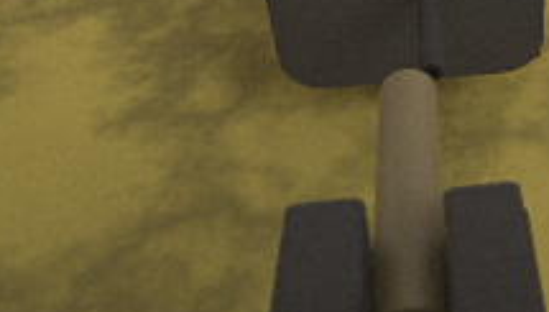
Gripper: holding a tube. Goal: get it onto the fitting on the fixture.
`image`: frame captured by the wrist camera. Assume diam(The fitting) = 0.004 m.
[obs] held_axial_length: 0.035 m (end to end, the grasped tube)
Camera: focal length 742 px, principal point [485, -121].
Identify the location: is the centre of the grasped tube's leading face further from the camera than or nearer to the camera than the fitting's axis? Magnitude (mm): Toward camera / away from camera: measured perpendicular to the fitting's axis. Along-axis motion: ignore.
Nearer, 1.3 mm
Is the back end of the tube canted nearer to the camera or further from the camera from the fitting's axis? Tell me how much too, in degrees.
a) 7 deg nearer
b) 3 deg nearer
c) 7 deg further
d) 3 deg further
a
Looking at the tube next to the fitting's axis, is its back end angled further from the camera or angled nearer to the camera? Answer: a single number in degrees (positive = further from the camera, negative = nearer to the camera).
-7
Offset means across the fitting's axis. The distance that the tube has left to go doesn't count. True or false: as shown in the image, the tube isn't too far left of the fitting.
False
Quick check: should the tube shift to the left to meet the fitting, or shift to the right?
It should shift to the right.
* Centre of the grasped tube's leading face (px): [407, 91]
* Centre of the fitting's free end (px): [432, 72]
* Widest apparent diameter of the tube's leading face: 56 px
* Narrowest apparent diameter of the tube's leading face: 46 px
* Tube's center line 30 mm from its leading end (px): [410, 285]
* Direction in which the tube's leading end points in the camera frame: [-0.10, -0.36, 0.93]
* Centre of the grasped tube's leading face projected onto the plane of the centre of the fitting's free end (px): [407, 67]
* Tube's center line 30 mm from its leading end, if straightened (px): [410, 310]
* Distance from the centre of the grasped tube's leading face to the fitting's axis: 3.6 mm
